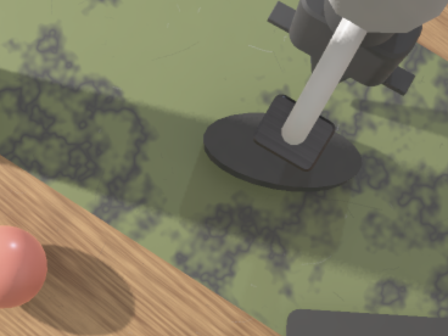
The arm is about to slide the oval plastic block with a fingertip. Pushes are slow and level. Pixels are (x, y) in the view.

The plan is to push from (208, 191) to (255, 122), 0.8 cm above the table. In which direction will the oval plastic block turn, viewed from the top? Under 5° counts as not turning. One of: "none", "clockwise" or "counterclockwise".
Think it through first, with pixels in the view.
In the view, it goes mostly up.
The center of mass is at (280, 153).
The push's line passes left of the center of mass.
Pushing up, left of the center of mass, turns it clockwise.
Answer: clockwise
